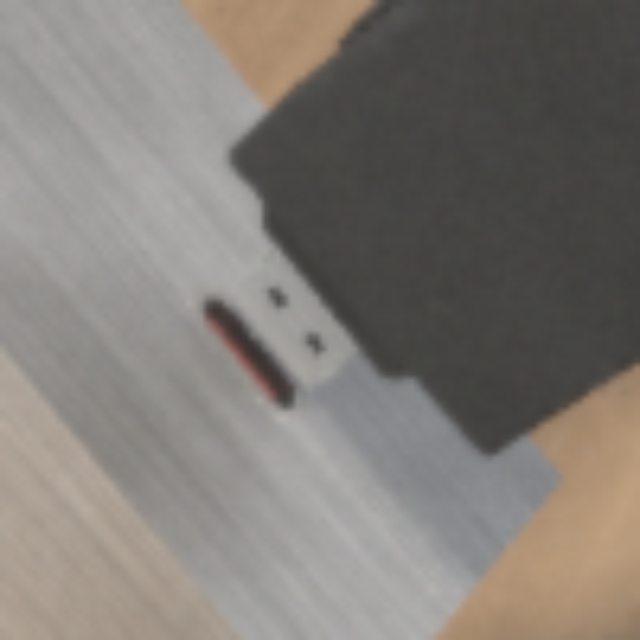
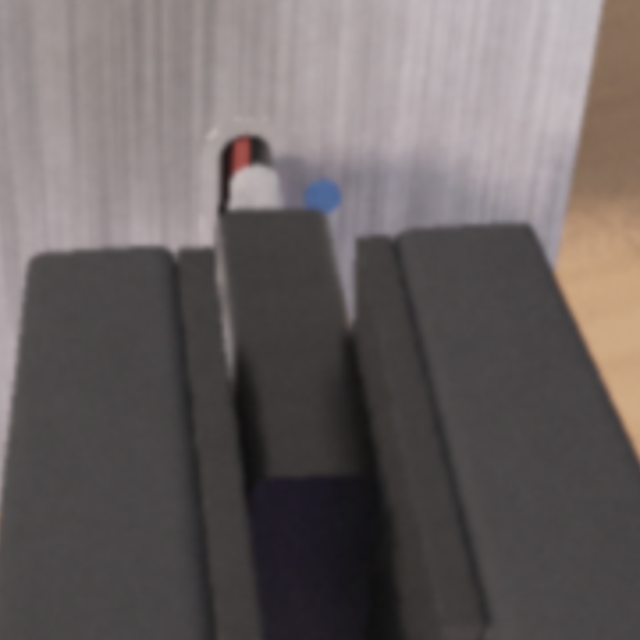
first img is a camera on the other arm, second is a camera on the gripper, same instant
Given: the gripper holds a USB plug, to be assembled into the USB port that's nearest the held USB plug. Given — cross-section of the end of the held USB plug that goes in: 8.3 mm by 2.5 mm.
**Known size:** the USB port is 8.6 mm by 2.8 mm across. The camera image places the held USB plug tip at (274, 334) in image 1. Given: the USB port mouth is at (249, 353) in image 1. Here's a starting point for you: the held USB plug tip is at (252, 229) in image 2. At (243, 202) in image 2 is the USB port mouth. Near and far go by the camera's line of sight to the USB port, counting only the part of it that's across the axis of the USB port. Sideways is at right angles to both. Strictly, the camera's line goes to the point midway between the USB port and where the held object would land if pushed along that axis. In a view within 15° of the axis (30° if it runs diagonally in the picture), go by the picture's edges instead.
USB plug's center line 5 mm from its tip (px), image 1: (322, 298)
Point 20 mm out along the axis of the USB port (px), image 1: (465, 193)
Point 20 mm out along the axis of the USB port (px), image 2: (325, 459)
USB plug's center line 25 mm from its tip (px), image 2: (306, 577)
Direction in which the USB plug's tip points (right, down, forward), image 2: [-0.10, -0.69, 0.72]
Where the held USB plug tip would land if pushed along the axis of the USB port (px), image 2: (243, 202)
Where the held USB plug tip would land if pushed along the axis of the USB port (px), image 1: (249, 353)

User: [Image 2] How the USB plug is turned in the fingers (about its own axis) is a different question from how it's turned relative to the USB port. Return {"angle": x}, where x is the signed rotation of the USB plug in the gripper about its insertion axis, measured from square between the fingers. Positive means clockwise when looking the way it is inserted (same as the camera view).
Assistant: {"angle": 3}

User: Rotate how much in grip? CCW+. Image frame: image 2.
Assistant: +3°

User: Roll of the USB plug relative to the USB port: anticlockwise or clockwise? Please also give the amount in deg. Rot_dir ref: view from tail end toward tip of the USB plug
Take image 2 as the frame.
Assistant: Clockwise, 1 degree

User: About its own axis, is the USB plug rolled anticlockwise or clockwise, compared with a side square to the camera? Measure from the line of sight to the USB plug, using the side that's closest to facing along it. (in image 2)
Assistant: Clockwise

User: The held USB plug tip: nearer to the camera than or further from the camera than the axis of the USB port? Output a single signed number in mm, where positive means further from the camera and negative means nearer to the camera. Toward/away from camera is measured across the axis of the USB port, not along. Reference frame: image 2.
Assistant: 0.0

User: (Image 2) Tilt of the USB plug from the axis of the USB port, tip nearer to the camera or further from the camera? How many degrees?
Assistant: Further, 2 degrees

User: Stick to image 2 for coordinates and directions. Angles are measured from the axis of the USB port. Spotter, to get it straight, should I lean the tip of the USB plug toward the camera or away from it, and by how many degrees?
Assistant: Toward the camera, 2°
